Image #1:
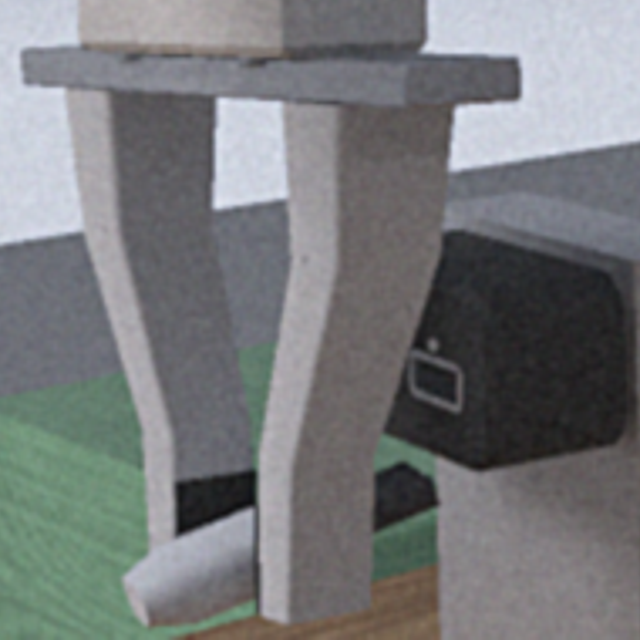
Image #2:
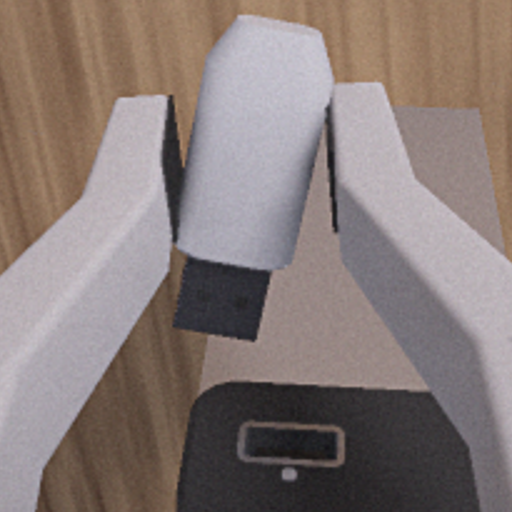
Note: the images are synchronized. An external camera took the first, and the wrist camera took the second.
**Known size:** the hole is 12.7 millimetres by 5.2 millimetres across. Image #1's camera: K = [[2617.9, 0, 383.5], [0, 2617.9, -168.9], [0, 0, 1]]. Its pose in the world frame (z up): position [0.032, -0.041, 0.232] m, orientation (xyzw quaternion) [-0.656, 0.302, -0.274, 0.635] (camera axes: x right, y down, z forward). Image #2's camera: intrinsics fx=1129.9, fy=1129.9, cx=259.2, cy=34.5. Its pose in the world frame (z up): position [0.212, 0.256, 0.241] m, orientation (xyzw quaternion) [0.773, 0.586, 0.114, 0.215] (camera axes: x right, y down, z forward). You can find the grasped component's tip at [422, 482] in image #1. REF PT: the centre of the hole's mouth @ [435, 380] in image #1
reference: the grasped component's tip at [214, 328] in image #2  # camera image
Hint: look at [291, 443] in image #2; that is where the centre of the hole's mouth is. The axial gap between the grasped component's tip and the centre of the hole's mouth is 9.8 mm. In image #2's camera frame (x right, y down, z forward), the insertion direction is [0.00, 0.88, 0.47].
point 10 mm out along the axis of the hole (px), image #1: [379, 390]
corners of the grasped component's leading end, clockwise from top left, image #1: [404, 459], [433, 476], [441, 506], [413, 487]
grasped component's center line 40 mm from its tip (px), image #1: [169, 588]
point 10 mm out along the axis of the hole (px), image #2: [292, 389]
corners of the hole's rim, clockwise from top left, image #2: [246, 426], [338, 431], [337, 461], [243, 456]
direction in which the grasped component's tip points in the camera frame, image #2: [-0.20, 0.95, 0.23]
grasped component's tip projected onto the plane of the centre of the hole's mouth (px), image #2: [215, 379]
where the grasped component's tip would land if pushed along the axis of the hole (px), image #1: [479, 470]
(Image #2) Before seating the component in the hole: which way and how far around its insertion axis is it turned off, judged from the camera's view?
counterclockwise 4.2°
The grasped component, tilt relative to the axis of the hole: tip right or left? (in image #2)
left
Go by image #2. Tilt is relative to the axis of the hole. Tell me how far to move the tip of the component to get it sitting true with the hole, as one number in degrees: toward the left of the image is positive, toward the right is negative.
-11.7°
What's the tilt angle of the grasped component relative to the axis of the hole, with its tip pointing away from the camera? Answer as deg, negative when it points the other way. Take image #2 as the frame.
-14.2
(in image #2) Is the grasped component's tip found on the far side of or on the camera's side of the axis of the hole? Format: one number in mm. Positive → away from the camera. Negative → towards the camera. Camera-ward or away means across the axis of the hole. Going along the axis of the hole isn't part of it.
12.0
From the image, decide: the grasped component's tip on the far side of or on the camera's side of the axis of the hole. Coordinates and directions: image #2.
far side
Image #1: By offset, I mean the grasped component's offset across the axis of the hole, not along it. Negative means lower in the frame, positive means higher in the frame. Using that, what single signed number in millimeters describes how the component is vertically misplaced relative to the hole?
-14.1 mm
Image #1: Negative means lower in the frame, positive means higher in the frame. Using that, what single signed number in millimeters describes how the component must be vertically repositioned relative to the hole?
+14.1 mm
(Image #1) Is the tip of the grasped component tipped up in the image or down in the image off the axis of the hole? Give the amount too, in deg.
up, 10.8°
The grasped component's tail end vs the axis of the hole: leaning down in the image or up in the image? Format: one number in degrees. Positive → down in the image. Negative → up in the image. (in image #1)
10.8
